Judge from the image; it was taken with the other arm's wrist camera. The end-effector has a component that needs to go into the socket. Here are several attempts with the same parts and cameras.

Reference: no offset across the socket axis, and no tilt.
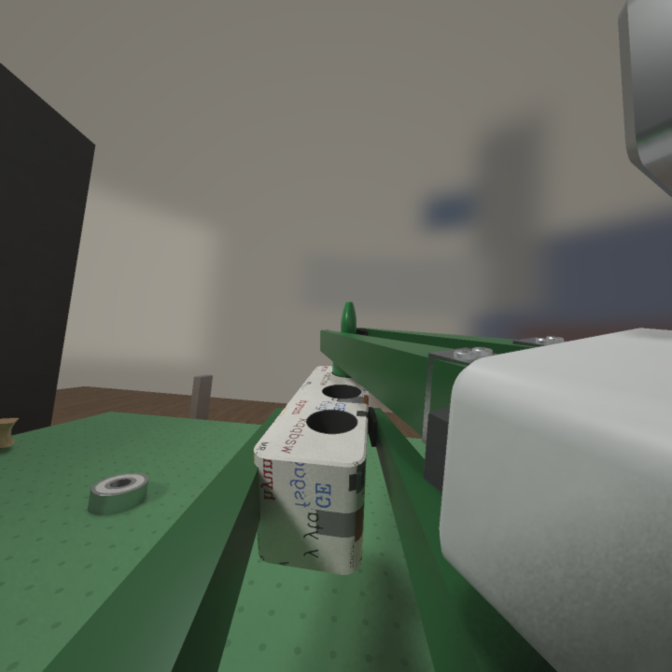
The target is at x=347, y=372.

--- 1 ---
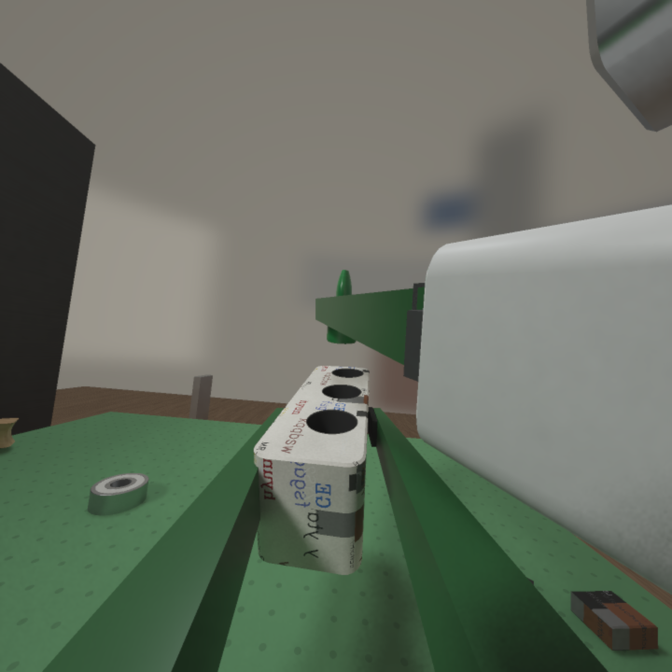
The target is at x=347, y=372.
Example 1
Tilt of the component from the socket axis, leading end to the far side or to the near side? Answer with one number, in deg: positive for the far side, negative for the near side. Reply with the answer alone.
0
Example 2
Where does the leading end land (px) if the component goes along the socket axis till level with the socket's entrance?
x=340, y=369
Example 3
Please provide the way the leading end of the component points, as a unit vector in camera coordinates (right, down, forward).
[-0.05, 0.99, 0.16]

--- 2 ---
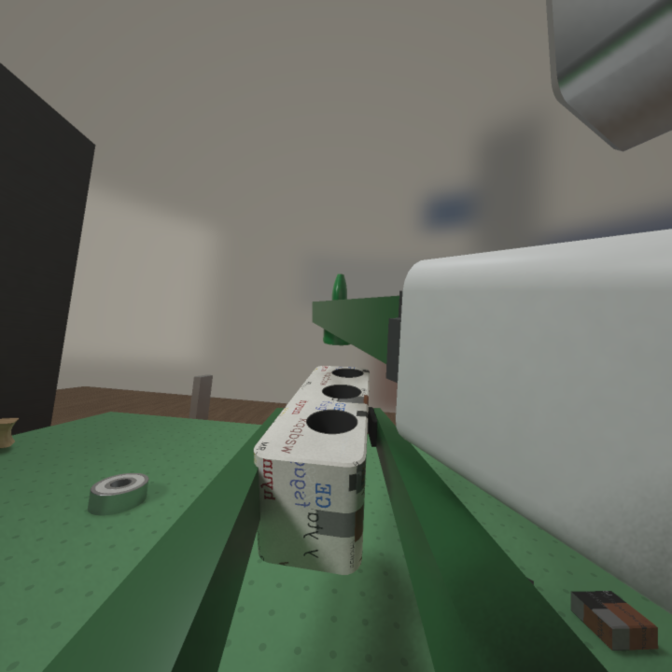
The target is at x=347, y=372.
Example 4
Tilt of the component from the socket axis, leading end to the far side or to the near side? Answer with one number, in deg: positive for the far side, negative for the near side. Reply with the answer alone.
-1
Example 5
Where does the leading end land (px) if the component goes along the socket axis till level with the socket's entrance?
x=337, y=367
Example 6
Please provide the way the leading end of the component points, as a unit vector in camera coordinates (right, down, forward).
[-0.05, 0.99, 0.14]

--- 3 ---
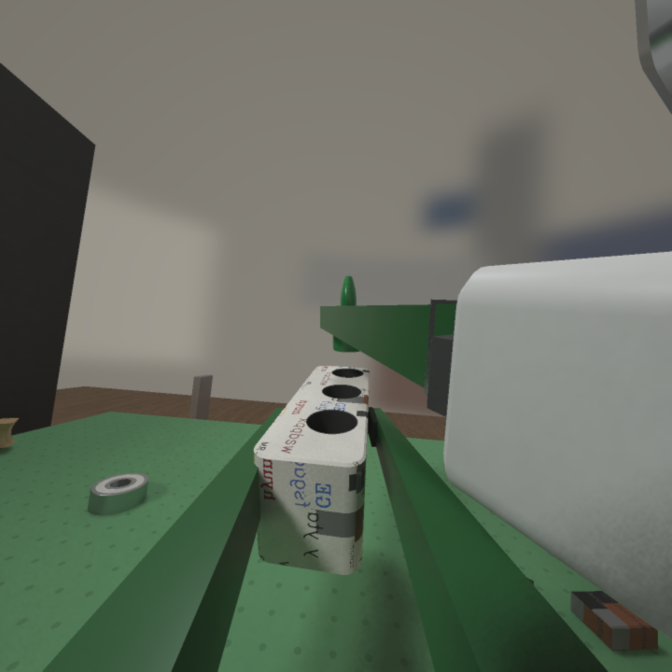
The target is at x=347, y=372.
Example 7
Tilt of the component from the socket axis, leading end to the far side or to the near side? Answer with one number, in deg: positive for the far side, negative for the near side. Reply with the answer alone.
-1
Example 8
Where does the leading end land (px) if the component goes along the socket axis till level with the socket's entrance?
x=347, y=372
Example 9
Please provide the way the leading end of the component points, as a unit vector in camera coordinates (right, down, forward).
[0.00, 0.99, 0.14]

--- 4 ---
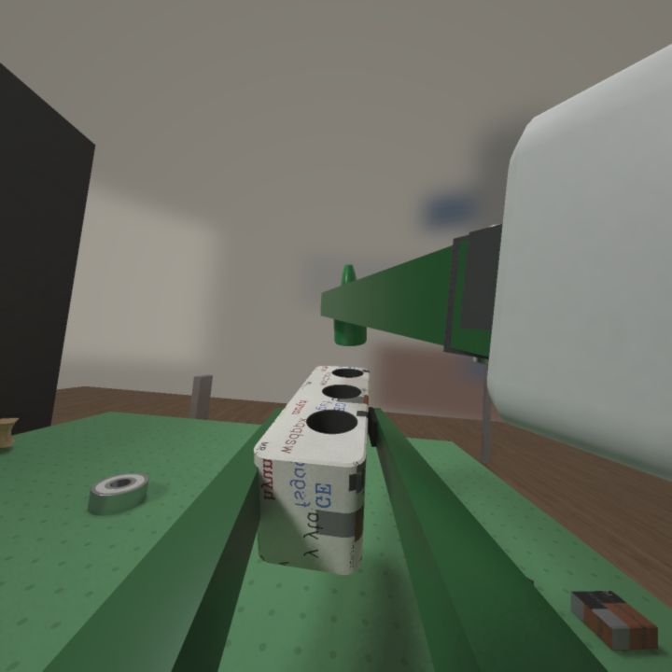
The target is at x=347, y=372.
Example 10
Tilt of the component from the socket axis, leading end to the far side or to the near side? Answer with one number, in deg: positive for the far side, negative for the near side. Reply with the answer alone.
7
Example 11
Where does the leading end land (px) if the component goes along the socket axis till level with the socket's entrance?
x=349, y=375
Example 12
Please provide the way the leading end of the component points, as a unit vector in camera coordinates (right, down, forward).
[0.04, 0.96, 0.27]

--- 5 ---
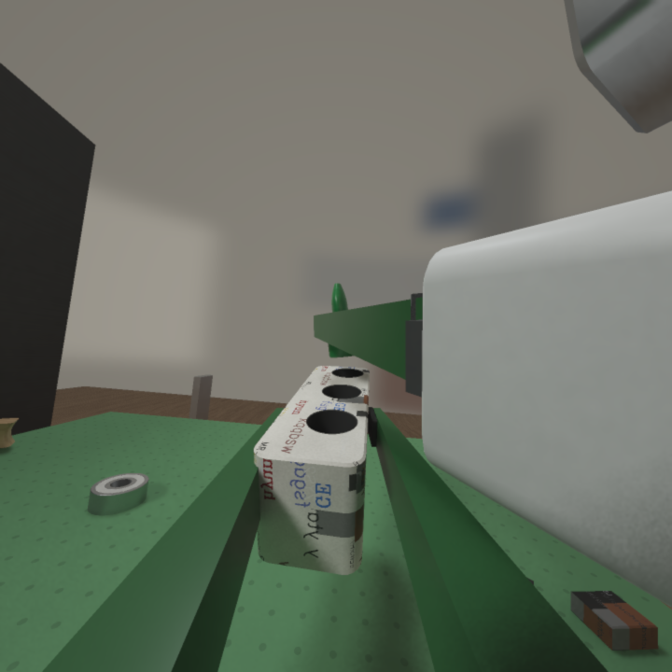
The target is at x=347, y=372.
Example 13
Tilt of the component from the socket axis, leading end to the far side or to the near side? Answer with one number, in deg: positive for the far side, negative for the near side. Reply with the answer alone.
-10
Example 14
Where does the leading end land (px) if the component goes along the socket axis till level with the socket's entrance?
x=344, y=373
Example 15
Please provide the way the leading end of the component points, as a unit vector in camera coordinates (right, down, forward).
[0.10, 1.00, -0.01]

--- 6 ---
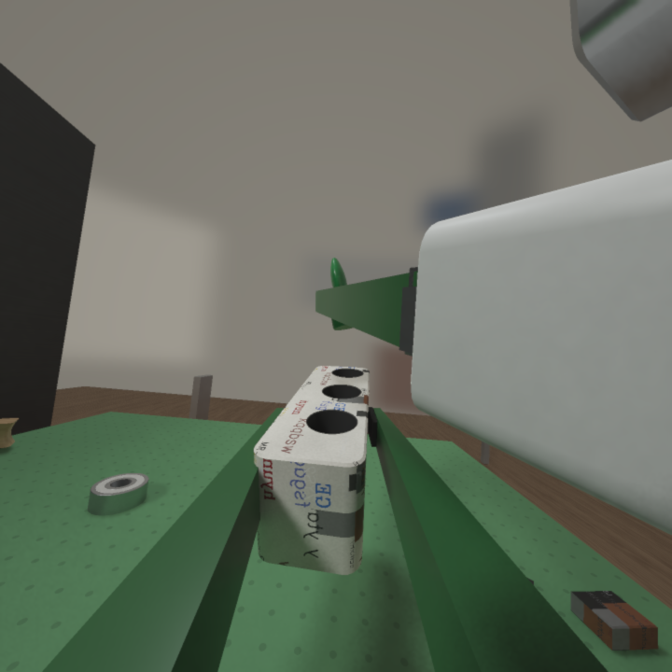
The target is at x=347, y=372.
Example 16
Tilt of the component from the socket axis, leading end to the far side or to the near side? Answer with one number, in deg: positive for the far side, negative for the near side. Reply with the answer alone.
-16
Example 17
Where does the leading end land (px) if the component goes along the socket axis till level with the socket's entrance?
x=347, y=370
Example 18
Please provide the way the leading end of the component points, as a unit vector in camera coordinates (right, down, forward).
[0.19, 0.97, -0.13]

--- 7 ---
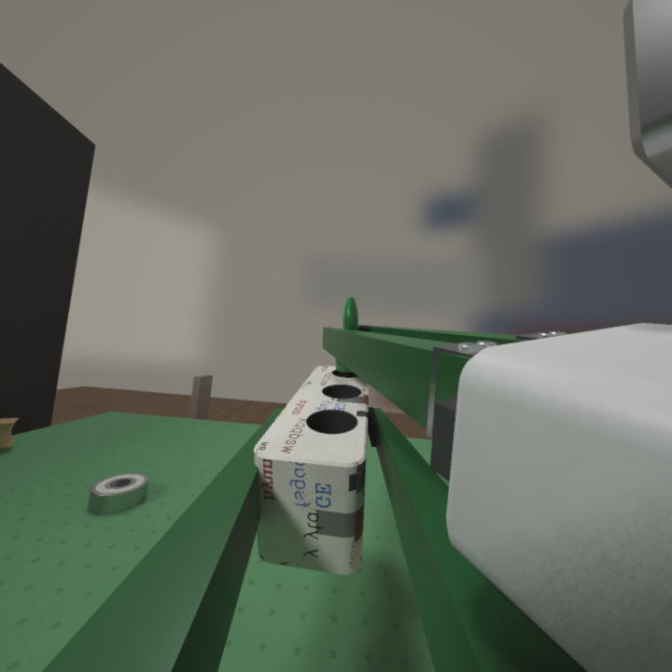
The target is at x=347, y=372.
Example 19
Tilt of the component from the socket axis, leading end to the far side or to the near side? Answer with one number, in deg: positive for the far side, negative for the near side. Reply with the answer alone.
-4
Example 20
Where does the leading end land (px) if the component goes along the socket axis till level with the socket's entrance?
x=350, y=373
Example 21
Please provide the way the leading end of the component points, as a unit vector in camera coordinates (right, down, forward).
[0.01, 1.00, 0.09]
